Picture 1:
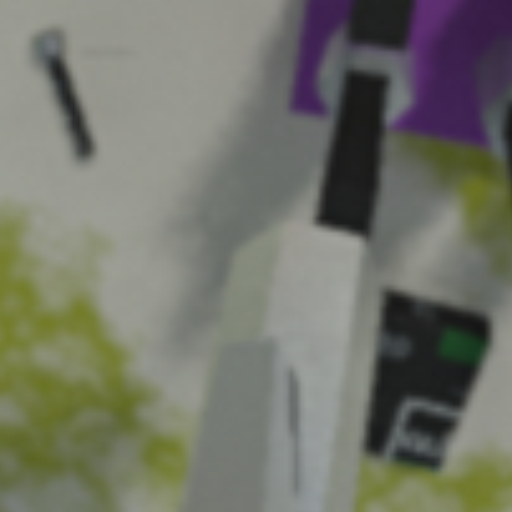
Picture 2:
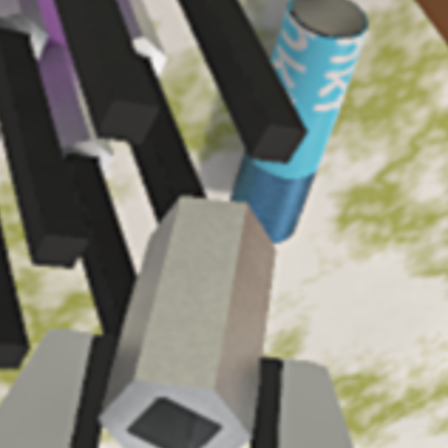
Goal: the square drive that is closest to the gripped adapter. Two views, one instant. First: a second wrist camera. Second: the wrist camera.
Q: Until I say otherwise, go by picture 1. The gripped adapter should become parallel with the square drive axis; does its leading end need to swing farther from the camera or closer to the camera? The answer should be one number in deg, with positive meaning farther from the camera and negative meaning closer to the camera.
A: +27
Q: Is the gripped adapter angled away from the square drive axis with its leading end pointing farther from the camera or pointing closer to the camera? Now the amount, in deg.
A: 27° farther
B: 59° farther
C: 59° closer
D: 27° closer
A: D
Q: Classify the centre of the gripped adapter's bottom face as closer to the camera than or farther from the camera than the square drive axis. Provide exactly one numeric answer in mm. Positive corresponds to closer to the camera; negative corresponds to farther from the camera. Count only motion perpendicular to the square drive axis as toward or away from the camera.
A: +3.5
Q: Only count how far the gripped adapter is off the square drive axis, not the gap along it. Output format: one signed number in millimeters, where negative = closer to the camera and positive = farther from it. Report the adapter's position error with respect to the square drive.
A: -3.5
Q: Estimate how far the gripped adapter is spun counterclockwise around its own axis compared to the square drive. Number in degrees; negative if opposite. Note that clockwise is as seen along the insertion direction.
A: -7
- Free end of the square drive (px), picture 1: (345,212)
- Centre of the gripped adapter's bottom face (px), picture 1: (310,264)
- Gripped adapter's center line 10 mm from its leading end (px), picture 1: (294,355)
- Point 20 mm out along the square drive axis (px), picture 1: (332,295)
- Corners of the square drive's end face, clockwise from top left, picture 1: (321,181), (379,191), (369,243), (312,232)
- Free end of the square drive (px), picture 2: (127,123)
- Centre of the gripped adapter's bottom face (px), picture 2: (213,241)
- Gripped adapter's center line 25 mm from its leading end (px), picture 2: (178,407)
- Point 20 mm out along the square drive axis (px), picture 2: (171,243)
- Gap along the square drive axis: 21.6 mm
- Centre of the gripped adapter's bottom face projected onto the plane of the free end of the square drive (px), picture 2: (161,112)
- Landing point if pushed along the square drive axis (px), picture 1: (328,179)
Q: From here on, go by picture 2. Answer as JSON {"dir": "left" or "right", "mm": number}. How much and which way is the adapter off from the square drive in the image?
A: {"dir": "right", "mm": 4.3}
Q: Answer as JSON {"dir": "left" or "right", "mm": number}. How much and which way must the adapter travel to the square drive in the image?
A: {"dir": "left", "mm": 4.3}
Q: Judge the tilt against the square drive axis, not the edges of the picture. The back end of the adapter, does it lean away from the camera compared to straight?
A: No
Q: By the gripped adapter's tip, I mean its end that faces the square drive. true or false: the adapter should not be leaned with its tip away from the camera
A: true
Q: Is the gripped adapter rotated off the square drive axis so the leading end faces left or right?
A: Right
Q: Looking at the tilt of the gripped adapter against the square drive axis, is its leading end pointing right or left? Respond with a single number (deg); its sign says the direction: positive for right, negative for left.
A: +21
